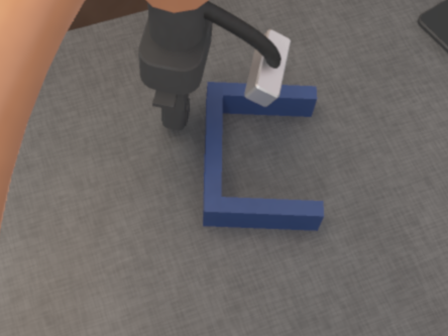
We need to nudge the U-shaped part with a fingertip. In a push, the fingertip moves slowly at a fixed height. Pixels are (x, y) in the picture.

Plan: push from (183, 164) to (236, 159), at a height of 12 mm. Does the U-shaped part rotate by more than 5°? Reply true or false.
false
